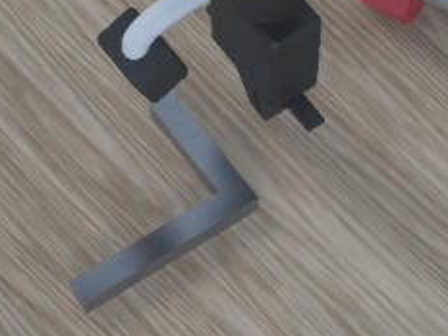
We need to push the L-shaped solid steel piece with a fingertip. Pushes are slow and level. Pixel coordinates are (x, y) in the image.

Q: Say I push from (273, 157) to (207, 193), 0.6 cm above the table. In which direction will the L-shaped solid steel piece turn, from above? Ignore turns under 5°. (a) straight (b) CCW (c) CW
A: a
